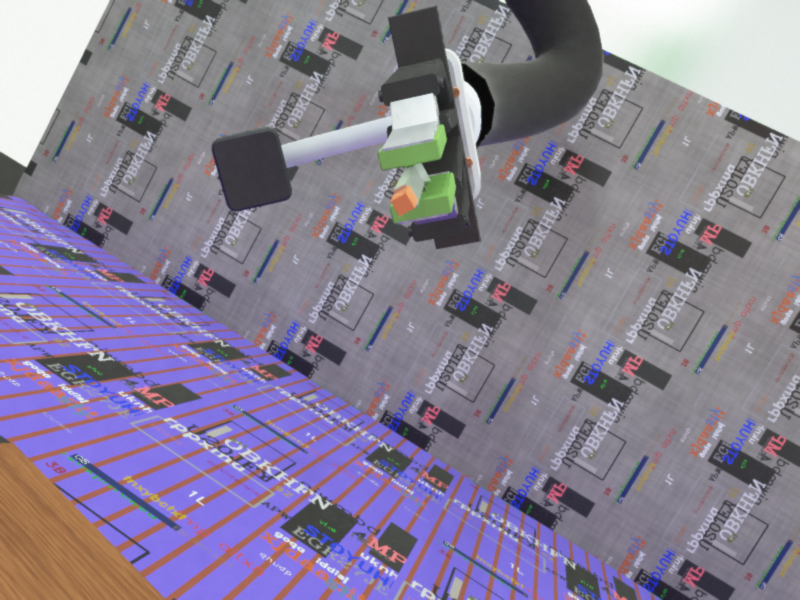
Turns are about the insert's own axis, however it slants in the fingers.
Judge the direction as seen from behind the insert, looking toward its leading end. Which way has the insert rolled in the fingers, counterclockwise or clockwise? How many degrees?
17° clockwise

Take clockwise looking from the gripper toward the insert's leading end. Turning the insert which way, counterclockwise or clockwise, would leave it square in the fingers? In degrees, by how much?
17° counterclockwise

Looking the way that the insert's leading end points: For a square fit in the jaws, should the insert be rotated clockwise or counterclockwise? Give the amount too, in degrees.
17° counterclockwise
